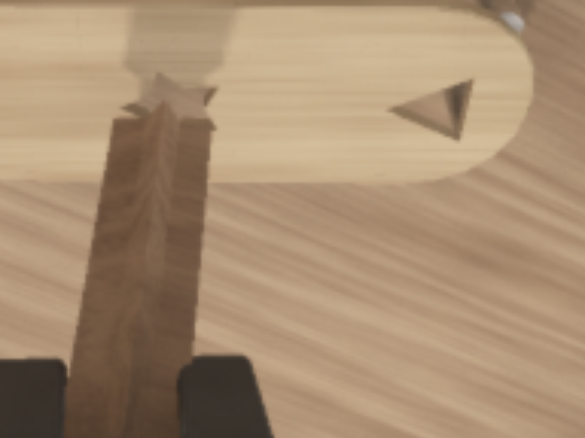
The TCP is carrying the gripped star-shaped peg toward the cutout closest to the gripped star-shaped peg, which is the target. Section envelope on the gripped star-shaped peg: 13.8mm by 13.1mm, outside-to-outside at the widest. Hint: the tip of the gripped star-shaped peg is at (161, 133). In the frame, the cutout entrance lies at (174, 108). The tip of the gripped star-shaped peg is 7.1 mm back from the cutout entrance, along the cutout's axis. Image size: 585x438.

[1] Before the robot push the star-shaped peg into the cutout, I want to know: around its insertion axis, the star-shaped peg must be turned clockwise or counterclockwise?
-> Counterclockwise
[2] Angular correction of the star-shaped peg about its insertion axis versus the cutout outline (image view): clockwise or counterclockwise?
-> counterclockwise
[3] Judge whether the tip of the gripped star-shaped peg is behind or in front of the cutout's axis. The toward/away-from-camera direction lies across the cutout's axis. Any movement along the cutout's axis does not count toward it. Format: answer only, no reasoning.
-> in front
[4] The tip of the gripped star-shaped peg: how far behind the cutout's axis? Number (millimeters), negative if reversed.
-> -3
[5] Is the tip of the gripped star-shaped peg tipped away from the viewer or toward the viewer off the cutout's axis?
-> away
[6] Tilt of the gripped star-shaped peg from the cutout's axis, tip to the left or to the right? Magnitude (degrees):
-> 6 deg right
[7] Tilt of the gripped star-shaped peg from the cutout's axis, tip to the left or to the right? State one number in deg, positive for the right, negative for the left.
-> 6
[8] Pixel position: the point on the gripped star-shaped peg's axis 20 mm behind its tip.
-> (146, 248)
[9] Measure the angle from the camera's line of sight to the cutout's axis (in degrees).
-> 47
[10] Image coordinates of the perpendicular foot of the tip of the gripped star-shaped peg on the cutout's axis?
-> (174, 145)
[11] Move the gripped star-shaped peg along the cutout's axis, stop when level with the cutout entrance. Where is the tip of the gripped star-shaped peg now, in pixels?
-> (161, 96)
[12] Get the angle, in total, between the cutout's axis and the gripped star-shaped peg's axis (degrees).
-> 6
